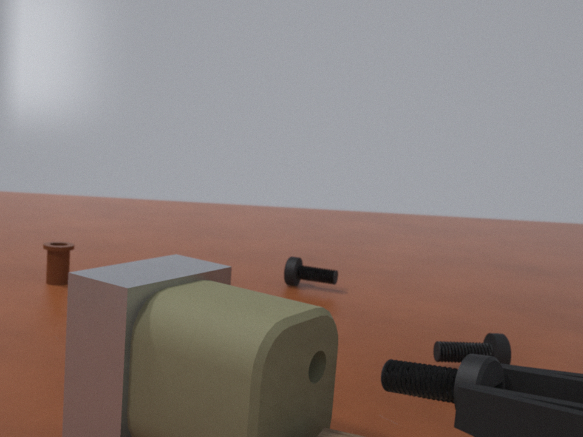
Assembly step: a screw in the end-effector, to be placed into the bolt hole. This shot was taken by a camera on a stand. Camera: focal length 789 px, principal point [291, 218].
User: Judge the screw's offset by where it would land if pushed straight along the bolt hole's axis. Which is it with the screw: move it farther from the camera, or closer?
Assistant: Move it closer to the camera, 1.2 mm.

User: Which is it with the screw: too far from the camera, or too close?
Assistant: Too far from the camera, 1.2 mm.

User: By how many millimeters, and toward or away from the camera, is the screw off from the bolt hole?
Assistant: 1.2 mm away from the camera.

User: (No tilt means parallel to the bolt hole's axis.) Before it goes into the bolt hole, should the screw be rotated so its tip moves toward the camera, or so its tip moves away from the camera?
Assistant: It should be rotated so its tip moves toward the camera.

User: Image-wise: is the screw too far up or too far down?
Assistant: Too far up

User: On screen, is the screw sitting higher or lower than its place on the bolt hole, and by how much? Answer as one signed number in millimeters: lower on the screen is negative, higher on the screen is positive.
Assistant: +2.8 mm

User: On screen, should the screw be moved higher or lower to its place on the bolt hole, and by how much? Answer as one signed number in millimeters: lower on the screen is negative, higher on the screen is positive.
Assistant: -2.8 mm

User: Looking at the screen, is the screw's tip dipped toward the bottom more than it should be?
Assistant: Yes

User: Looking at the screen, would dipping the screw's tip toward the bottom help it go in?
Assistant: No
